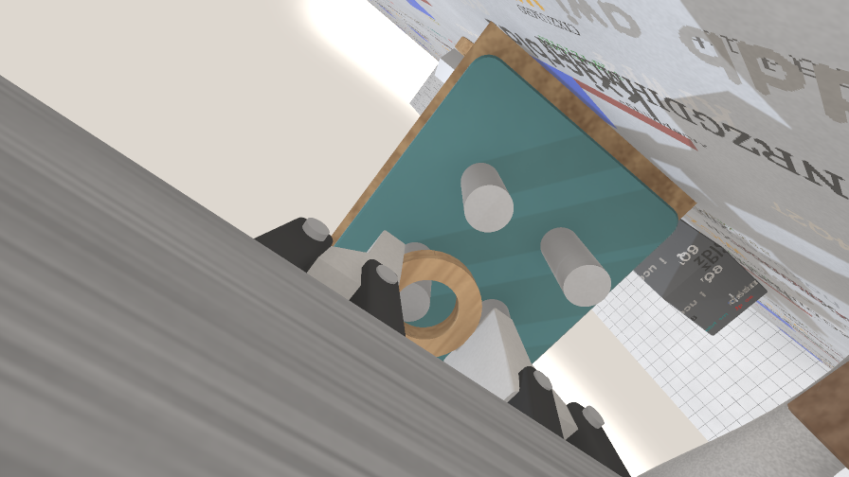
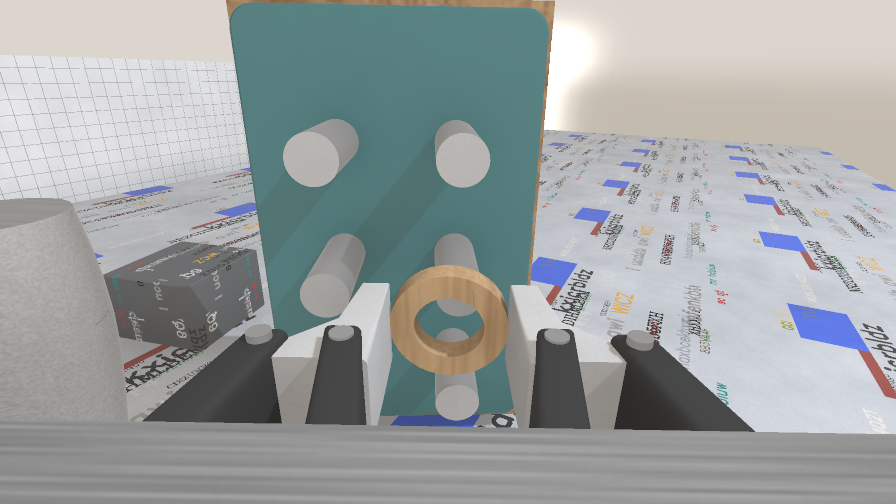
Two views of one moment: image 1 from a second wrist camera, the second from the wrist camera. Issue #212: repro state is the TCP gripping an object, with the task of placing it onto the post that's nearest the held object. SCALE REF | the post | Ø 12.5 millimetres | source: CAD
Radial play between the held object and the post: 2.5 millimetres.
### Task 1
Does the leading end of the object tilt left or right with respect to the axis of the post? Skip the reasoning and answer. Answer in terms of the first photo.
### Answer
Left

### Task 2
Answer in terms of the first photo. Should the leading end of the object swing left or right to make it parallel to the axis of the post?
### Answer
Right

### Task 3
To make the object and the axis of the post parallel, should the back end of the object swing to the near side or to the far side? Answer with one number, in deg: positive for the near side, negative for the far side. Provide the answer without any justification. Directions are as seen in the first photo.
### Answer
-2

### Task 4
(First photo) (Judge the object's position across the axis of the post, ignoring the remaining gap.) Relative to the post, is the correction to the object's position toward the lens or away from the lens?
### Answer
Away from the lens

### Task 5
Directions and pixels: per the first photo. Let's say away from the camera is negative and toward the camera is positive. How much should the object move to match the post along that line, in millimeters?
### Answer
-2.7 mm

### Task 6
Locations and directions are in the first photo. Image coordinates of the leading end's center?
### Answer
[424, 299]

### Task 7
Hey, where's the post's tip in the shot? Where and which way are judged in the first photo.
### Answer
[407, 302]

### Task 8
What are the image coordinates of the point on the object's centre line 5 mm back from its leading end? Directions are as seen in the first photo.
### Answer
[425, 308]

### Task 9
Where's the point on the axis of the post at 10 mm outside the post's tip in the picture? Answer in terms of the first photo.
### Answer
[404, 321]

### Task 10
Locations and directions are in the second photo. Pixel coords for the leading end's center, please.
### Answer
[450, 314]

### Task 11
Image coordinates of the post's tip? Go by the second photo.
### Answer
[459, 295]

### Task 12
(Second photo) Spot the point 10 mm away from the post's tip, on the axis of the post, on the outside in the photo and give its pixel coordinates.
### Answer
[462, 314]

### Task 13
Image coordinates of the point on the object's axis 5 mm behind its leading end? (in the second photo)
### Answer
[448, 326]

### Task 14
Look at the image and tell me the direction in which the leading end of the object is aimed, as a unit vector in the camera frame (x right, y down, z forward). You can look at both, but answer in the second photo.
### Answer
[0.06, -0.44, 0.89]

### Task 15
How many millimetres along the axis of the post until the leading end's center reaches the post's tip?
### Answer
2.0 mm

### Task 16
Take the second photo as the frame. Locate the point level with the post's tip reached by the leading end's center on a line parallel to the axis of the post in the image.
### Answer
[449, 310]

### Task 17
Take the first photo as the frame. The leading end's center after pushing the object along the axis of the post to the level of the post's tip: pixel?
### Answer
[424, 296]

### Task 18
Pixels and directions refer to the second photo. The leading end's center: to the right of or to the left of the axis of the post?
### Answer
Left

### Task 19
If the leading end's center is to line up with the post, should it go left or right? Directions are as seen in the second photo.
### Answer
Right
